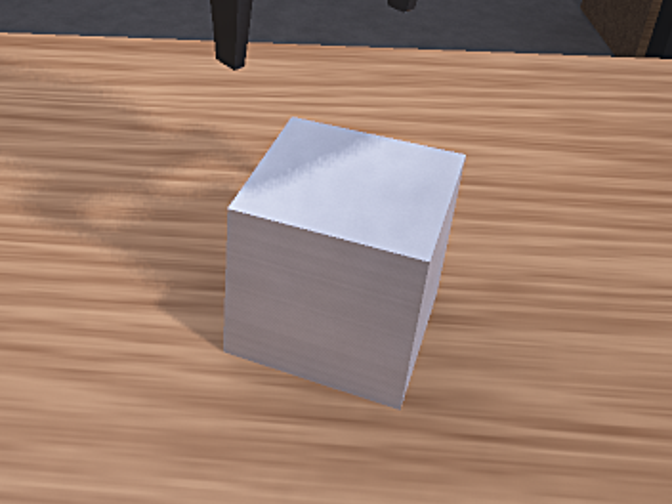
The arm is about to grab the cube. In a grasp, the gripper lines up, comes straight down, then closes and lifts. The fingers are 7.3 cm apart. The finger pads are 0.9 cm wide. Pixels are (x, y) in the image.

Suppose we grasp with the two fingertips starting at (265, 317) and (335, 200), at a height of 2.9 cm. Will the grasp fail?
No.
